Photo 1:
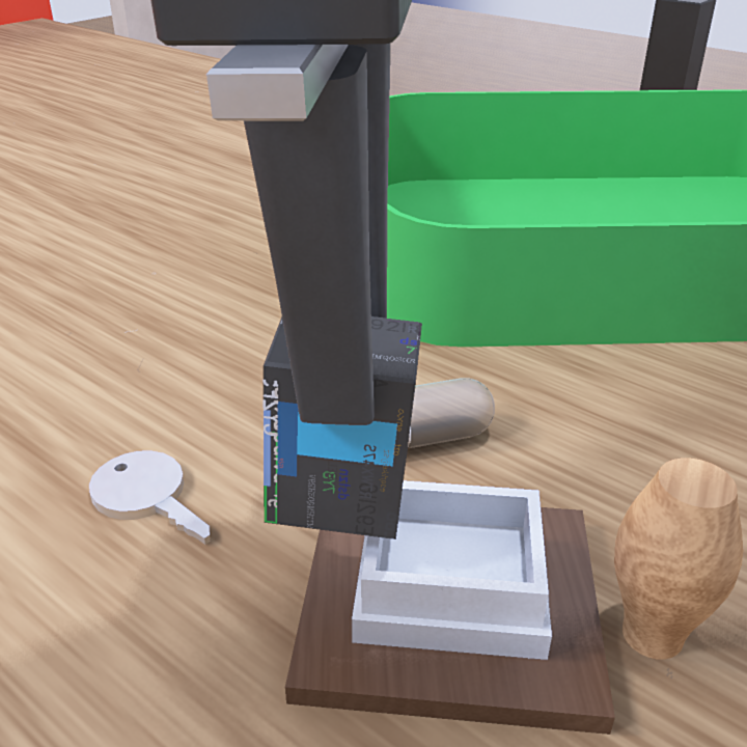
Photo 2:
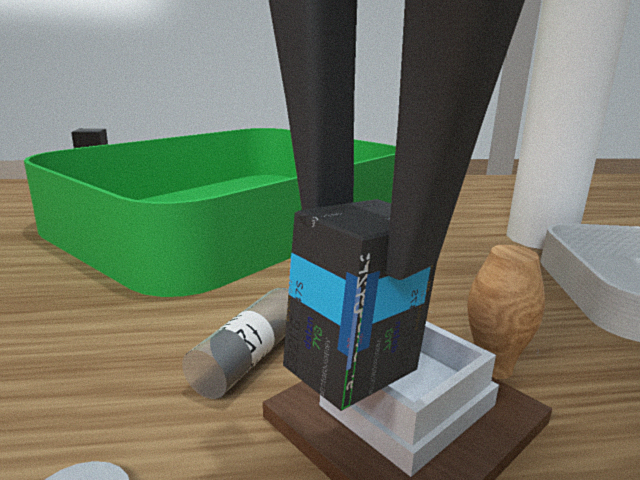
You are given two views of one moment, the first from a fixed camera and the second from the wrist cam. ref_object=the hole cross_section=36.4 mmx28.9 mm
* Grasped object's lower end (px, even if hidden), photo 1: [336, 498]
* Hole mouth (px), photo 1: [455, 532]
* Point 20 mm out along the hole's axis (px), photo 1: [460, 469]
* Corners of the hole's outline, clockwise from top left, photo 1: [386, 487], [527, 497], [534, 583], [375, 570]
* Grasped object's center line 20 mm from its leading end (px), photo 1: [340, 434]
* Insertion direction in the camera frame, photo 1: [0.00, 0.83, 0.56]
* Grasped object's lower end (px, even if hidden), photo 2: [350, 369]
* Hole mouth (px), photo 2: [413, 355]
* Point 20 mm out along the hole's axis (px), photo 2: [419, 301]
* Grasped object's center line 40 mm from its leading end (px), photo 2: [368, 236]
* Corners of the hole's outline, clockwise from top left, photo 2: [342, 356], [412, 319], [482, 354], [414, 402]
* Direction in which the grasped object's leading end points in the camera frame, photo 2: [-0.09, 0.94, 0.32]
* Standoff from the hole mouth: 7.8 mm
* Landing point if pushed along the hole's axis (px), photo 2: [349, 392]
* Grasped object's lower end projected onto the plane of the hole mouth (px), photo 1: [337, 521]
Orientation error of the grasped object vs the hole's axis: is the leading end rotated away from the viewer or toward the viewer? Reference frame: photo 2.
Toward
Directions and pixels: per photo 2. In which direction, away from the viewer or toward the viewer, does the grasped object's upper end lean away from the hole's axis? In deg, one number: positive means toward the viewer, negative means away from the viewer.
-3
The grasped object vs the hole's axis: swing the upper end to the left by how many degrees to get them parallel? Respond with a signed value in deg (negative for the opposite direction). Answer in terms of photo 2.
3
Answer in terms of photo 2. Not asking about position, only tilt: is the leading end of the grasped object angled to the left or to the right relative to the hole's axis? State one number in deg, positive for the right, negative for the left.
-3
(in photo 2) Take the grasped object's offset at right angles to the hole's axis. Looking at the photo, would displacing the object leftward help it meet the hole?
No
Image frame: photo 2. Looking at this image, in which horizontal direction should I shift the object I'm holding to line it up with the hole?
To the right.
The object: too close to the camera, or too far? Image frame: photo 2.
Too close
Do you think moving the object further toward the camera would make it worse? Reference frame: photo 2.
Yes
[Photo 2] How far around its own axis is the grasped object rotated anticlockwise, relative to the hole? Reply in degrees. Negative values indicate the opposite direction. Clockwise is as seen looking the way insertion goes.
0
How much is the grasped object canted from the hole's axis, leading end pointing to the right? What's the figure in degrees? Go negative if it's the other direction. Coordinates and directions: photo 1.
-4
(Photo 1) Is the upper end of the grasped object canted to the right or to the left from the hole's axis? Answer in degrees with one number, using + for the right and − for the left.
4
